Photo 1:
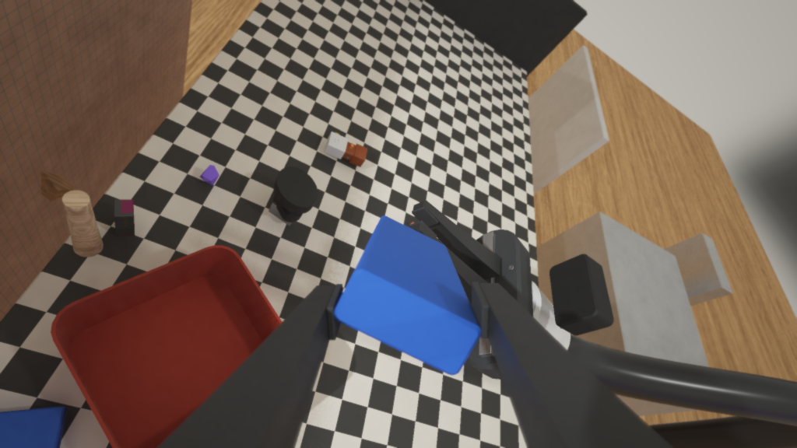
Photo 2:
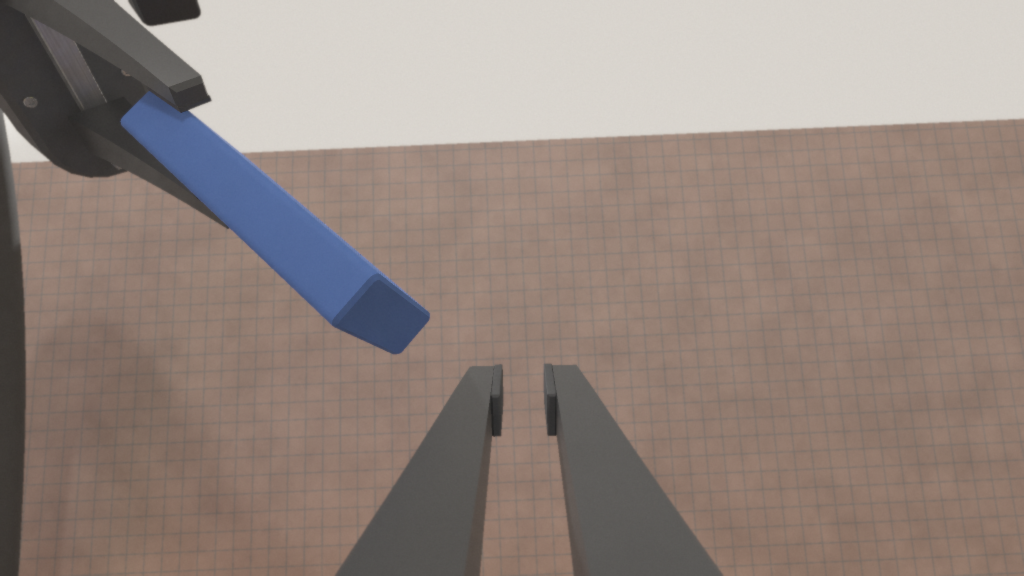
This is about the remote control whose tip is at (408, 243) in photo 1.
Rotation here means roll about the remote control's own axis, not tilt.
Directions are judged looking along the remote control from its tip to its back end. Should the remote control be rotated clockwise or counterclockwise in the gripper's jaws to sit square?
Clockwise

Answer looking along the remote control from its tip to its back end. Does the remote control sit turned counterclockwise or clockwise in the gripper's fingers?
Counterclockwise

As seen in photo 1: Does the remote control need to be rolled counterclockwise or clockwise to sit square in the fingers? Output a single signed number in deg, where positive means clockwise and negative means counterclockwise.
-28.0
